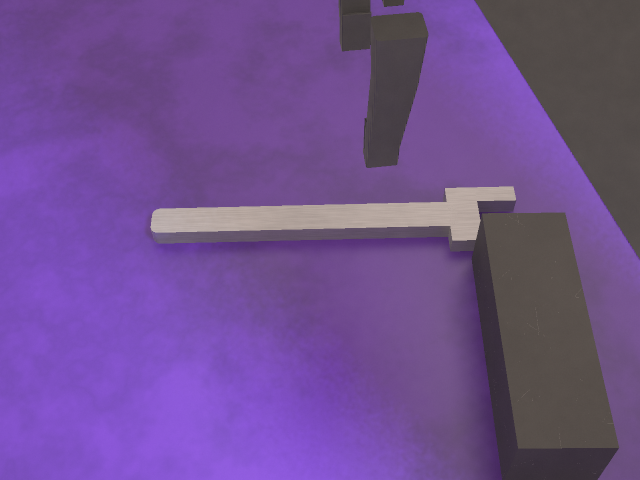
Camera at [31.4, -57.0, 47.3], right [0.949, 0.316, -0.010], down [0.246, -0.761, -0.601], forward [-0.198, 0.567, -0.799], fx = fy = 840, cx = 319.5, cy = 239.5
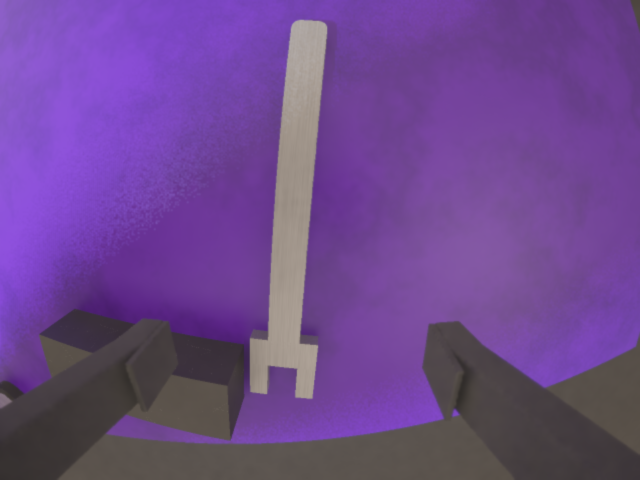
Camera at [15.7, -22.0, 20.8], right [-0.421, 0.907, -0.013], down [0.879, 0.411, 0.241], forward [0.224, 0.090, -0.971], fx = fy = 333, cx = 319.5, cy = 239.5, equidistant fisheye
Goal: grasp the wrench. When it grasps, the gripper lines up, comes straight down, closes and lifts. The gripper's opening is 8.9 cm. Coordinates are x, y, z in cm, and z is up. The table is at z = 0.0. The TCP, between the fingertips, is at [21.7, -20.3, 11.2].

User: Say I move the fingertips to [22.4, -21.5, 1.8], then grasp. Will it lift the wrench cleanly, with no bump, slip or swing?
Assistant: No

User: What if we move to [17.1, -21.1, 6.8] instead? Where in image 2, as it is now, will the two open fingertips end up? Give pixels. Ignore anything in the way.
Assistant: [226, 198] and [430, 197]

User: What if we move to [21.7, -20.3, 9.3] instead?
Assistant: [192, 318] and [411, 320]

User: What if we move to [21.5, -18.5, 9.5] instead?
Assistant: [231, 334] and [451, 331]

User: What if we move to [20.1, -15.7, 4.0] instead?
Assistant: [312, 284] and [467, 281]

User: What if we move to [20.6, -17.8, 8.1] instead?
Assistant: [262, 309] and [464, 304]

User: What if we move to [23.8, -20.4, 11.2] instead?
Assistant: [160, 378] and [392, 387]

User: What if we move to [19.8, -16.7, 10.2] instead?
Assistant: [286, 329] and [510, 319]

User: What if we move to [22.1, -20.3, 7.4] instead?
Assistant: [204, 306] and [398, 307]
